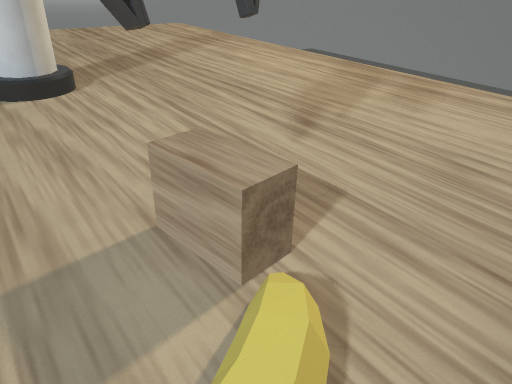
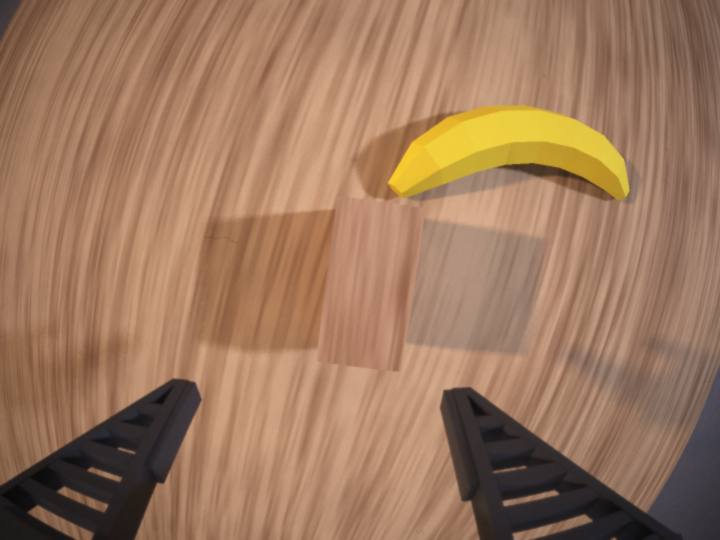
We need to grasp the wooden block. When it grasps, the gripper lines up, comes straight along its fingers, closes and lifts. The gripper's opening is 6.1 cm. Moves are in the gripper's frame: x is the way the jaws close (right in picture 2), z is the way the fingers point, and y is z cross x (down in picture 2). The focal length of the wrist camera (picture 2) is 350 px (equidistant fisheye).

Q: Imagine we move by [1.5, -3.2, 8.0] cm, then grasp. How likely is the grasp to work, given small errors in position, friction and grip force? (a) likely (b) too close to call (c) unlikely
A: b
